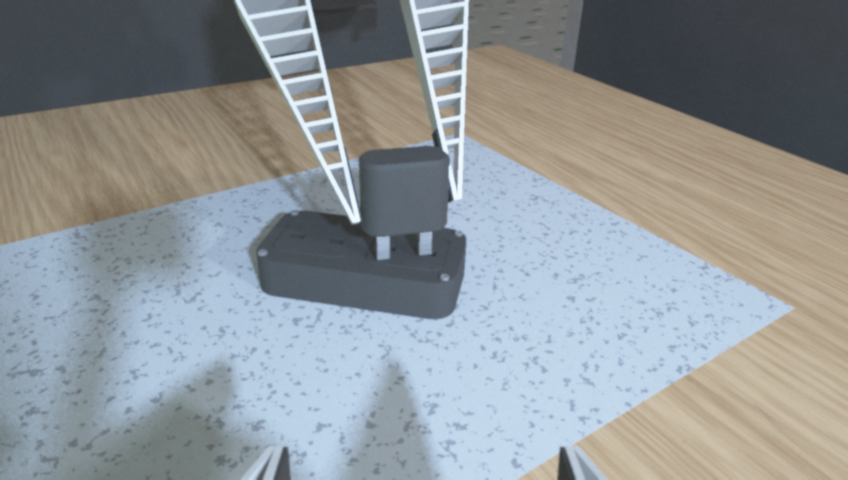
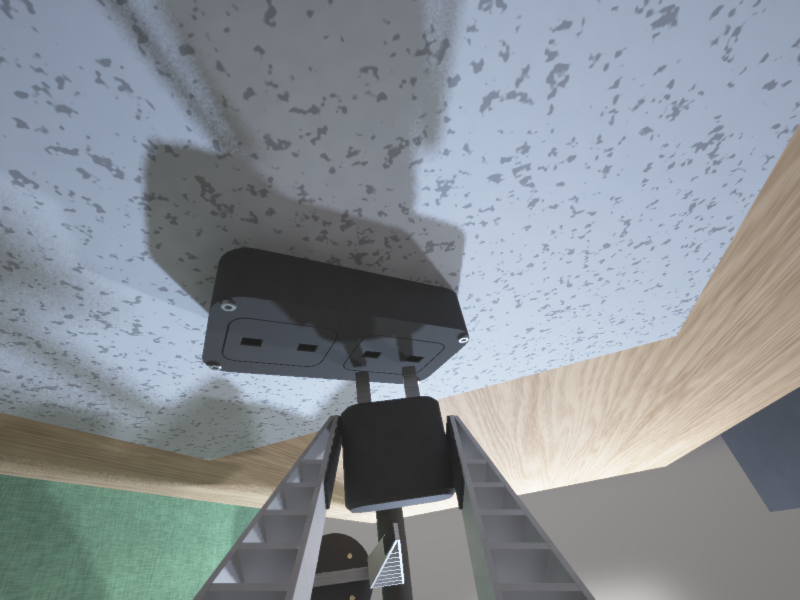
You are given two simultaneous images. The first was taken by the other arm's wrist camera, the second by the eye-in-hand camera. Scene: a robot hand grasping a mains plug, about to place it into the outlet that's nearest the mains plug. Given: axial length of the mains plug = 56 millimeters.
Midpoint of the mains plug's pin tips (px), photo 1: (403, 255)
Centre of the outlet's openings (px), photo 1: (408, 250)
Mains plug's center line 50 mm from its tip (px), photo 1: (404, 167)
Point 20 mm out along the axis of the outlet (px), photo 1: (408, 217)
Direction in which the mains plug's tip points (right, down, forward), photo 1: [-0.02, 0.86, 0.51]
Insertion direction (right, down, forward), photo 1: [-0.03, 0.86, 0.51]
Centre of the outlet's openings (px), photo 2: (393, 357)
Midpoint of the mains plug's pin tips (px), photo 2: (385, 370)
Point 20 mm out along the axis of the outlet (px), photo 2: (399, 398)
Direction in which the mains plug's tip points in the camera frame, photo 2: [-0.13, -0.80, 0.58]
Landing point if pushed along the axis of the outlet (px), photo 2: (384, 366)
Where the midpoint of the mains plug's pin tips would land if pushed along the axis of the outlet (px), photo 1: (403, 259)
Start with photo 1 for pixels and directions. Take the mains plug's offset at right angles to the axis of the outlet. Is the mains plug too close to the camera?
Yes.
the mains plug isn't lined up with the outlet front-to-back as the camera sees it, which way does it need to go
back, away from the camera
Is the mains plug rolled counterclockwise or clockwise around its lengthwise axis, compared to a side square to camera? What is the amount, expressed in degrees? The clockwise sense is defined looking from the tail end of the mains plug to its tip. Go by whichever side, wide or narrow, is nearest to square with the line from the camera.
Counterclockwise, 12°
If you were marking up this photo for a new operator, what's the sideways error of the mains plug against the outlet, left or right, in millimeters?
Left, 2.4 mm
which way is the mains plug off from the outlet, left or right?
left
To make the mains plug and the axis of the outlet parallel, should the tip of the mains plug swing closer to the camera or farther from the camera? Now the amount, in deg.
0°
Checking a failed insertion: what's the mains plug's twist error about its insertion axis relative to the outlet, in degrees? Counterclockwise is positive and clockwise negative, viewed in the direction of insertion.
25°
